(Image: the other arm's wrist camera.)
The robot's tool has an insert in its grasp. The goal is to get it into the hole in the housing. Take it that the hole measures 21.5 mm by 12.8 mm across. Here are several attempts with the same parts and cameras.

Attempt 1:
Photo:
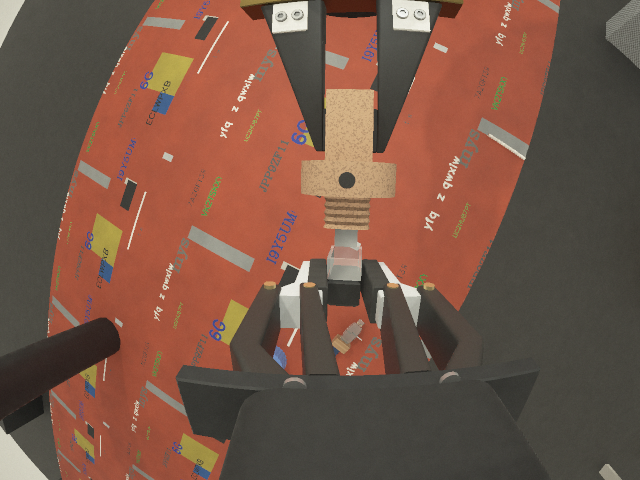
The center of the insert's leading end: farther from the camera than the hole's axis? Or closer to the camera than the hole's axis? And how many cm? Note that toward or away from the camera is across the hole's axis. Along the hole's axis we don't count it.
0.0 cm
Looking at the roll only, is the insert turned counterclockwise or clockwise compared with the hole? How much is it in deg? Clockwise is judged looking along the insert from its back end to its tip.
0°
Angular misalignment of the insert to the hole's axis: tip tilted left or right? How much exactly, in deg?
0°
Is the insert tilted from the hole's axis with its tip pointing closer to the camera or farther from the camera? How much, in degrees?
0°
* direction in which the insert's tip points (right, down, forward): [-0.02, 0.97, 0.23]

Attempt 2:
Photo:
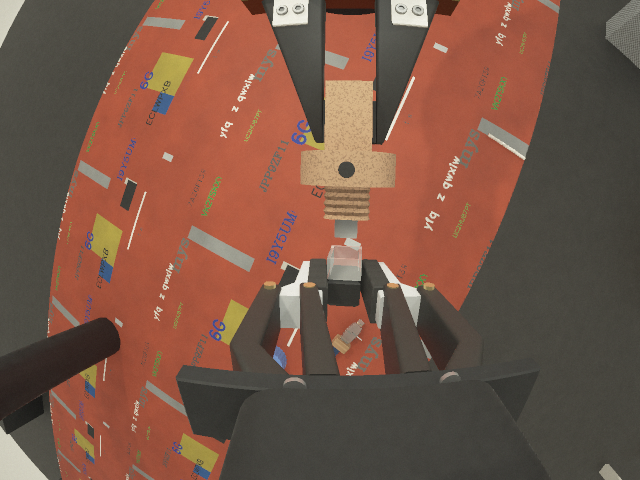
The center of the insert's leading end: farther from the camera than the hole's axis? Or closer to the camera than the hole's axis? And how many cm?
0.0 cm
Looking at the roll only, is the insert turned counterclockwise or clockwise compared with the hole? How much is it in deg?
0°
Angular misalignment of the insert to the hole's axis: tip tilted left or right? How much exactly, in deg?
0°
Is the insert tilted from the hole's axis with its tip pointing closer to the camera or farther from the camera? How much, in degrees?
0°
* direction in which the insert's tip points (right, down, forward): [-0.02, 0.97, 0.23]

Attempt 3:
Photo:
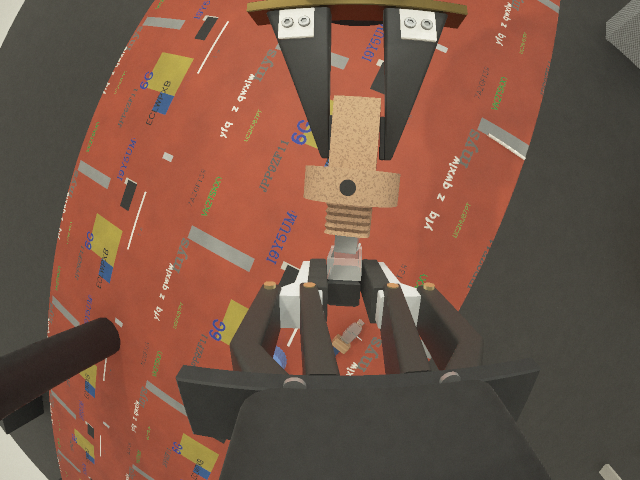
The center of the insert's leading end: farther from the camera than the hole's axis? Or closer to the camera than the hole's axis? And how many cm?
0.0 cm
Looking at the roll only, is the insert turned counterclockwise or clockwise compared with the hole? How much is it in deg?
clockwise, 4°
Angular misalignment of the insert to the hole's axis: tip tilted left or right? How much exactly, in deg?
left, 3°
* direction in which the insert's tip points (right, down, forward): [-0.07, 0.97, 0.23]

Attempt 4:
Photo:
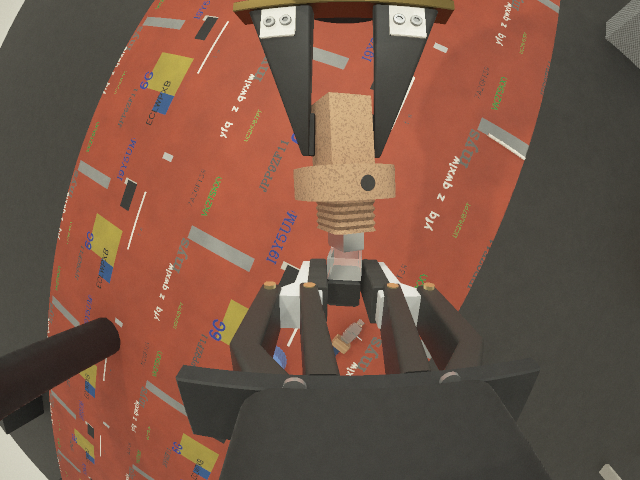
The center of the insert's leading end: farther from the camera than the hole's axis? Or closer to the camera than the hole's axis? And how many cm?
closer, 0.2 cm
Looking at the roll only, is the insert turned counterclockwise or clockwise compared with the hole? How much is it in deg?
counterclockwise, 27°
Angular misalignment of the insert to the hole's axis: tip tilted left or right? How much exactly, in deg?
right, 4°
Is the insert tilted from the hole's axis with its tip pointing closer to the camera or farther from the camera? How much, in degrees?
closer, 2°
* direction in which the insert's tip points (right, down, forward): [0.05, 0.98, 0.18]

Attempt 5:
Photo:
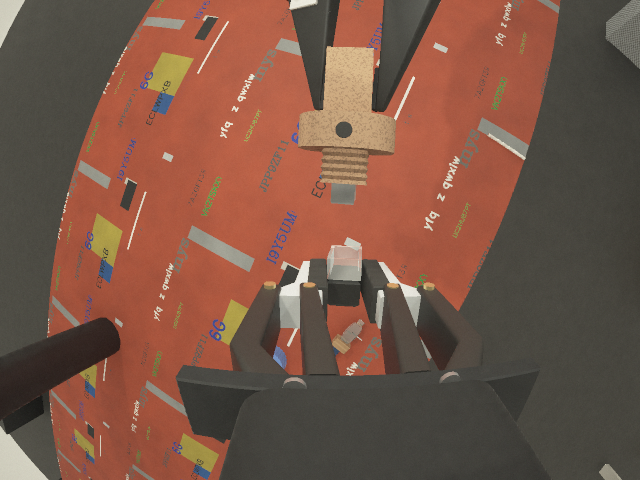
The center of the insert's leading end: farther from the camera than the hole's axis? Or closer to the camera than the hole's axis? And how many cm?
closer, 0.2 cm
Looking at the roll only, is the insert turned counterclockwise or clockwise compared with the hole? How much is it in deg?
clockwise, 2°
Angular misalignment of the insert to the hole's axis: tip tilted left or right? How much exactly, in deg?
left, 2°
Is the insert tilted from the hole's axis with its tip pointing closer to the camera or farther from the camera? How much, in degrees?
0°
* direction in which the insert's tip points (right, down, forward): [-0.05, 0.97, 0.23]

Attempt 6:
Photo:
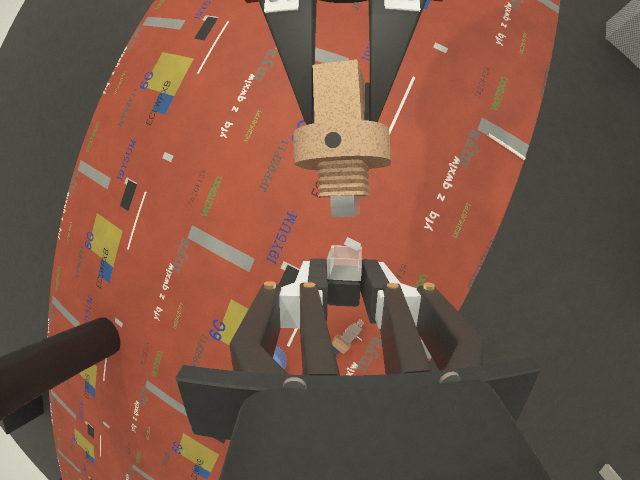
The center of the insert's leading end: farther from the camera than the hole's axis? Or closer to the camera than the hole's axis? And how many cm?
closer, 0.4 cm
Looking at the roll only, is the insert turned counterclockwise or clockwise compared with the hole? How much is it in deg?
clockwise, 8°
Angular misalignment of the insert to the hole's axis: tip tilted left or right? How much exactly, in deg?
right, 4°
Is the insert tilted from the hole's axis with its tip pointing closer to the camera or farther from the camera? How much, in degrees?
closer, 6°
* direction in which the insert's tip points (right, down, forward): [0.04, 0.99, 0.11]

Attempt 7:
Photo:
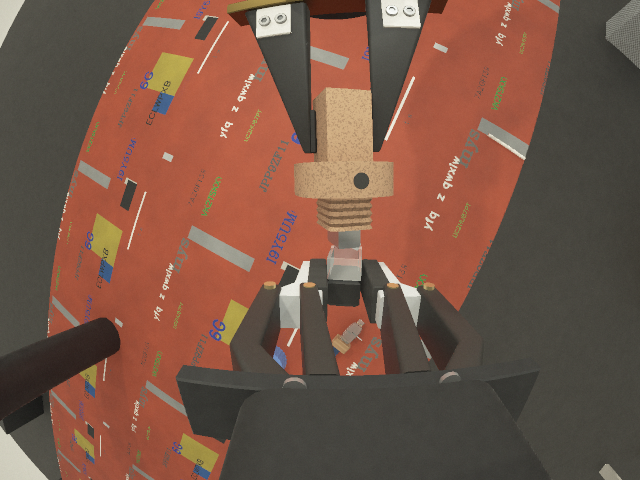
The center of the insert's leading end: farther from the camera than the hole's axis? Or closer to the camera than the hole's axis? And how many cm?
closer, 0.2 cm
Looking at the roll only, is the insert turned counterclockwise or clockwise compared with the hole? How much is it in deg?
counterclockwise, 21°
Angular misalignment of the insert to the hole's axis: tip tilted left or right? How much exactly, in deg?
right, 3°
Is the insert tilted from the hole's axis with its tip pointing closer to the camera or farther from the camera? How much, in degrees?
0°
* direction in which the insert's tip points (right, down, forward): [0.03, 0.97, 0.22]
